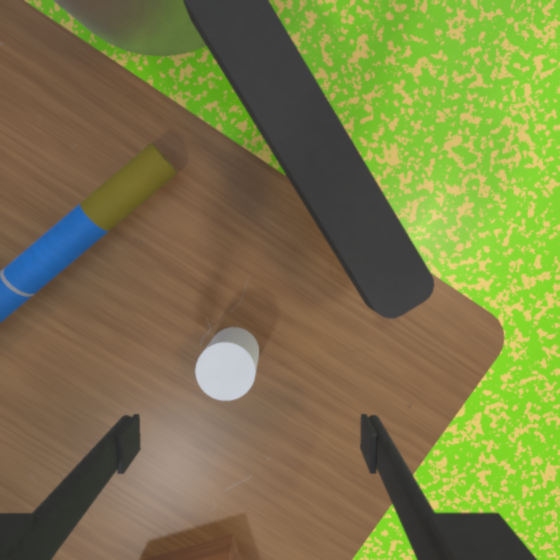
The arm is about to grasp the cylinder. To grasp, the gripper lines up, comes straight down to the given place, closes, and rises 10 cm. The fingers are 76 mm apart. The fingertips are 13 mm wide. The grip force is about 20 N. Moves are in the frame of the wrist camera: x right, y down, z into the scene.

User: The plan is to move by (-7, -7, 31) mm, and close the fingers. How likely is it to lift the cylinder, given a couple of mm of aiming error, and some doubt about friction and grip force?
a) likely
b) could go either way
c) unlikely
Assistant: b

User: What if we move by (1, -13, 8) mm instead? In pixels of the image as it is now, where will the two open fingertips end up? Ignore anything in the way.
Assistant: (152, 388) and (359, 388)

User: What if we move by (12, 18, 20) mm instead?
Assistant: (188, 457) and (378, 456)

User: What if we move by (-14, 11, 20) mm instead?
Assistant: (124, 439) and (314, 439)

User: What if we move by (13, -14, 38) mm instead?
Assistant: (202, 365) and (372, 365)

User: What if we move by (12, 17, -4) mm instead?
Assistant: (171, 487) and (398, 487)
